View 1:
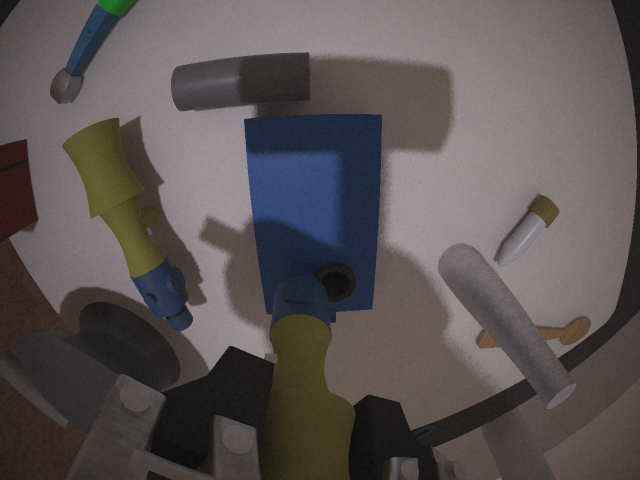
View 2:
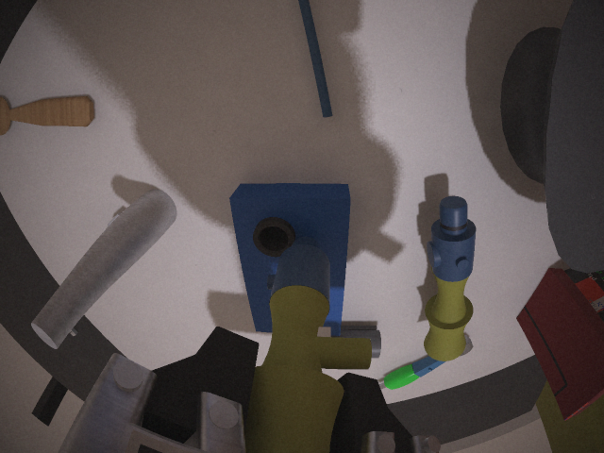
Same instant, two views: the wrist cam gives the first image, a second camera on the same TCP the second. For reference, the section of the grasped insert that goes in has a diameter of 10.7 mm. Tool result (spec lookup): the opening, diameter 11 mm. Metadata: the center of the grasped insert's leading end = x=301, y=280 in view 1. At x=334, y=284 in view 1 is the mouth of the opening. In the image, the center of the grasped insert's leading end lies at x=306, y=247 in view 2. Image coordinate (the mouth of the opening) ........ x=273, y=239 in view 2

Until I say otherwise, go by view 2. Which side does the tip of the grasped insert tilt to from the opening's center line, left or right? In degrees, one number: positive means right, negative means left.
-0.4
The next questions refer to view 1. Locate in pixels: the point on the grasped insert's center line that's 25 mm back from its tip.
x=300, y=325
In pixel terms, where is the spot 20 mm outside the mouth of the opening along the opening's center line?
x=340, y=319
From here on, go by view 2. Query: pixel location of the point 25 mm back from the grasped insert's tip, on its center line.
x=300, y=294
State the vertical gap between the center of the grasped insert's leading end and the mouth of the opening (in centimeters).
0.02
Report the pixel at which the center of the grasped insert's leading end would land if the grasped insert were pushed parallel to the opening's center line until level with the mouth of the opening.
x=306, y=247
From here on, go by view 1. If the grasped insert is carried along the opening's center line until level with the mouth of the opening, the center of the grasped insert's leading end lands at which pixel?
x=301, y=280
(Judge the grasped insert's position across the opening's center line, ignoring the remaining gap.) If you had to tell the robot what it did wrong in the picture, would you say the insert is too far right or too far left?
I'd say it's too far left.
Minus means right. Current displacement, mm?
12.1 mm
